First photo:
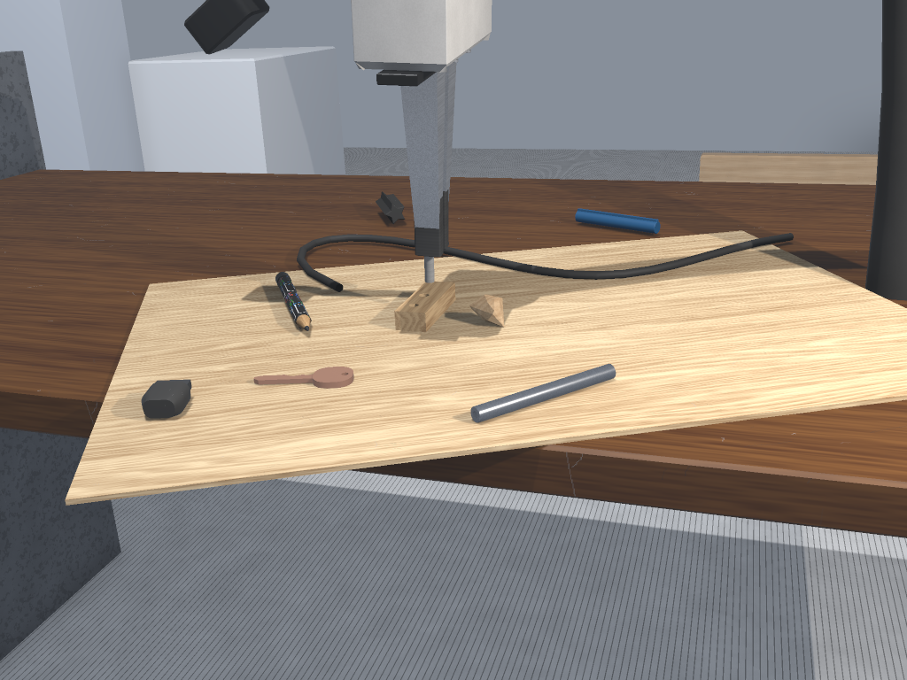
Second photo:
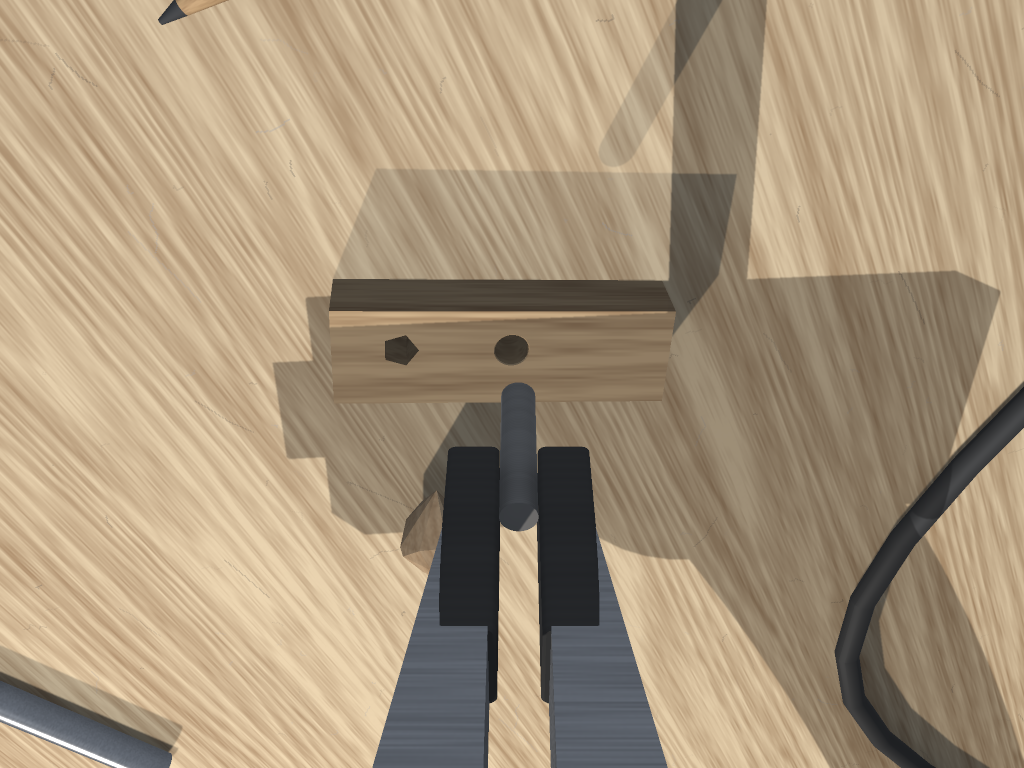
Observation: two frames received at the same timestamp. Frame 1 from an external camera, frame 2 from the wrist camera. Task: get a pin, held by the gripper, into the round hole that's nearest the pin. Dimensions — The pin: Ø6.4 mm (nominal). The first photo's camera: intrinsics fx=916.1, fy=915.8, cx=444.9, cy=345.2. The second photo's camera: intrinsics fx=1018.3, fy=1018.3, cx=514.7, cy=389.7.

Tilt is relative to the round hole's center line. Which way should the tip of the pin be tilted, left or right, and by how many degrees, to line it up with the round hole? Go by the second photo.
Left, 5.6 degrees

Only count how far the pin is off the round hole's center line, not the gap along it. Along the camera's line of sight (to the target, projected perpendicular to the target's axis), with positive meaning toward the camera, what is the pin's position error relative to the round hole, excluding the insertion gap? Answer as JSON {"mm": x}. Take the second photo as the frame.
{"mm": -4}

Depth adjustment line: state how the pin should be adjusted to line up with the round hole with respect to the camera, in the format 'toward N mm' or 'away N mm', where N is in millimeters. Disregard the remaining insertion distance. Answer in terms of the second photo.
toward 4 mm

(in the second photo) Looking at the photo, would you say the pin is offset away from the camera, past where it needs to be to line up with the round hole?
Yes

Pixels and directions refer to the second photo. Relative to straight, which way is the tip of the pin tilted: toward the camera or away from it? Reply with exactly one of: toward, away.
toward

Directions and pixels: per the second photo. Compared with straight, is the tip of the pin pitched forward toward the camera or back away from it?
The tip is pitched forward toward the camera.
